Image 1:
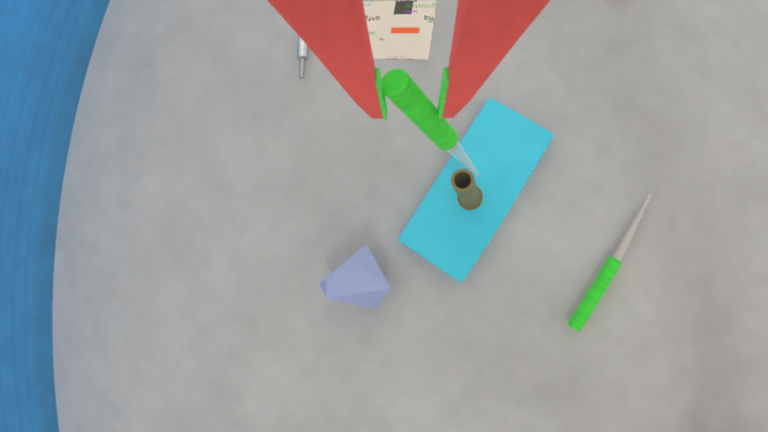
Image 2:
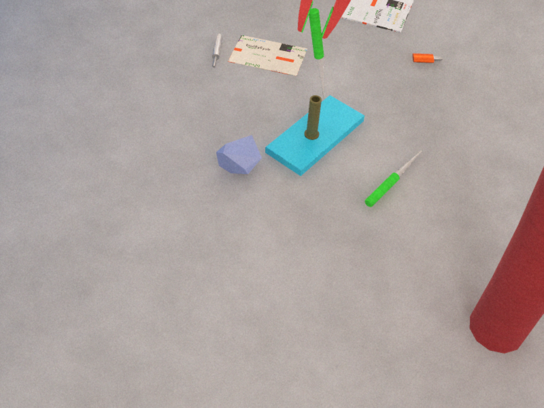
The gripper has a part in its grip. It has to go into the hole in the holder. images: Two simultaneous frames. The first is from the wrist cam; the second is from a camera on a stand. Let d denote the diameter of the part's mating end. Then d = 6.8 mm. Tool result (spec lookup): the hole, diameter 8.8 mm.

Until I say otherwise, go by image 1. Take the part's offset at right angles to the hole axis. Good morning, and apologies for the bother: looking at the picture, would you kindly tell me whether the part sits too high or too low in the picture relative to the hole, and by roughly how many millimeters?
Too high, by 1.9 mm
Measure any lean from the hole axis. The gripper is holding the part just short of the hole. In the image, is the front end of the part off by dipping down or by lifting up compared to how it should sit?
down
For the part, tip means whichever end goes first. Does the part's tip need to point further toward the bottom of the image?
No
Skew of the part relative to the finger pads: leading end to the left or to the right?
Right
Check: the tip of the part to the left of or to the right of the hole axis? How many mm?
8.3 mm right
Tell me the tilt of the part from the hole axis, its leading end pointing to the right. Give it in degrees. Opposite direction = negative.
11
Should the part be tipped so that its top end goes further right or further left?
right
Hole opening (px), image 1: (462, 180)
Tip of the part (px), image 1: (478, 175)
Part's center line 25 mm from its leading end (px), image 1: (464, 158)
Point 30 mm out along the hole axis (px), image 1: (456, 165)
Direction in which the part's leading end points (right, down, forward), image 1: [0.45, 0.22, 0.87]
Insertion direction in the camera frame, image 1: [0.26, 0.14, 0.95]
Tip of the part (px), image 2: (324, 97)
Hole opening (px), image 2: (315, 99)
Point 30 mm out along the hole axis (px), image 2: (318, 76)
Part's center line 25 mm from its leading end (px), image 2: (321, 77)
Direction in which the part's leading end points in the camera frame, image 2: [0.15, 0.70, 0.70]
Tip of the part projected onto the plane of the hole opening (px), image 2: (323, 98)
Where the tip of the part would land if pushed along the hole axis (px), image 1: (478, 175)
